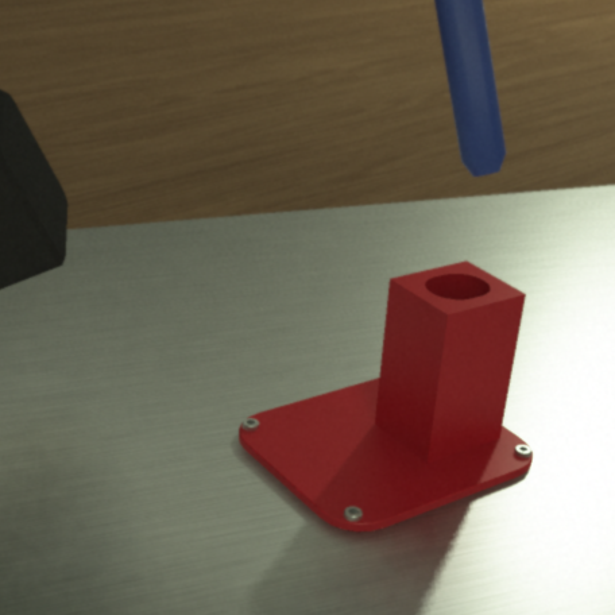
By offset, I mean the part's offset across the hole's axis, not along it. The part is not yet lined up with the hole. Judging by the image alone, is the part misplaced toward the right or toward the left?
Toward the right
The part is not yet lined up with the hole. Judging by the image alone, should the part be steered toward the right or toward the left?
Toward the left
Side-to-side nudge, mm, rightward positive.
-3 mm
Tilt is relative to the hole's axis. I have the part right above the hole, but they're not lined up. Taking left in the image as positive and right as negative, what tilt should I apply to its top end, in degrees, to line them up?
-17.9°
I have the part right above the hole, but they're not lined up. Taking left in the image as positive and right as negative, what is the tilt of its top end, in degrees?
17.9°
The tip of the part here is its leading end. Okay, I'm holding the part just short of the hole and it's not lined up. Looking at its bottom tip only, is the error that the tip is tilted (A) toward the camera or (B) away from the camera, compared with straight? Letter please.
A
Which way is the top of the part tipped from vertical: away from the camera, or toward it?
away
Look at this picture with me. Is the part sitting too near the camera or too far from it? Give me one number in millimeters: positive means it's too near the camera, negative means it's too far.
-3 mm
